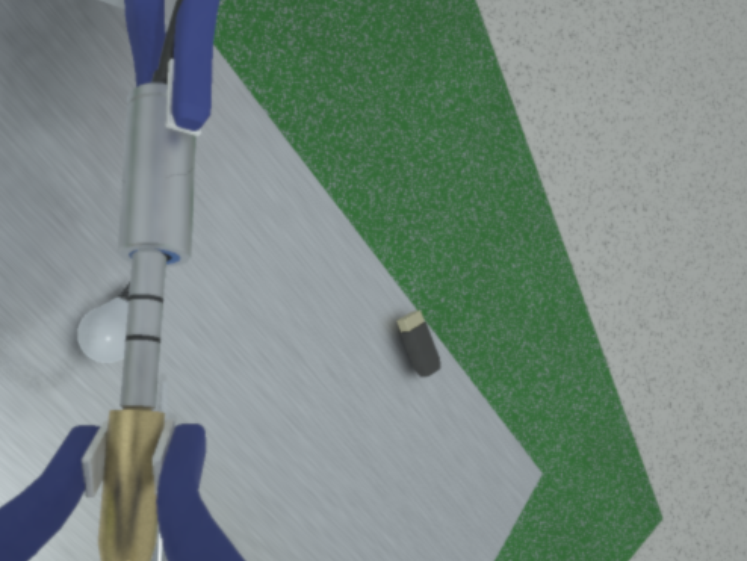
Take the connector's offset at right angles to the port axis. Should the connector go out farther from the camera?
Yes

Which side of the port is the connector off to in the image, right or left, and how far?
Left, 1.0 mm

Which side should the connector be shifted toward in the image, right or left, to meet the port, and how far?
Right, 1.0 mm
